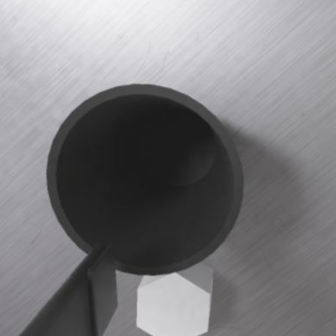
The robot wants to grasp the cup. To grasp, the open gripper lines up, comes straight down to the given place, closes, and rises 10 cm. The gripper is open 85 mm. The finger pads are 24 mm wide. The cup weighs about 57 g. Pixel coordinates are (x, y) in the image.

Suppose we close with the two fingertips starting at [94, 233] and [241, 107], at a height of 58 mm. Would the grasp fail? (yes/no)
no
